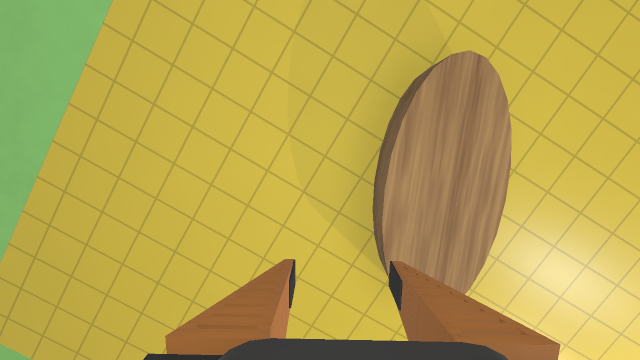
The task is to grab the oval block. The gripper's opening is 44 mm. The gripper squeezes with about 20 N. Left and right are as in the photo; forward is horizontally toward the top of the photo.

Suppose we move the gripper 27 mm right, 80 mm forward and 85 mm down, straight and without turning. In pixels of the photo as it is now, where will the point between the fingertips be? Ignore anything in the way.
[373, 111]

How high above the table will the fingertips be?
32 mm

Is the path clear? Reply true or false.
false

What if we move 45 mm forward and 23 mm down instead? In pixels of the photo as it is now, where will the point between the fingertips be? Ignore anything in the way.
[340, 171]

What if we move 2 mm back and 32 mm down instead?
[338, 248]

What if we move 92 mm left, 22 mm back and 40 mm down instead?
[190, 273]

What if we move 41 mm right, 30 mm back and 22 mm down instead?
[411, 303]

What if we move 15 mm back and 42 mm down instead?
[337, 262]

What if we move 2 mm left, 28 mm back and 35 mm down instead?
[334, 287]

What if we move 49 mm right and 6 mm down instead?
[440, 267]
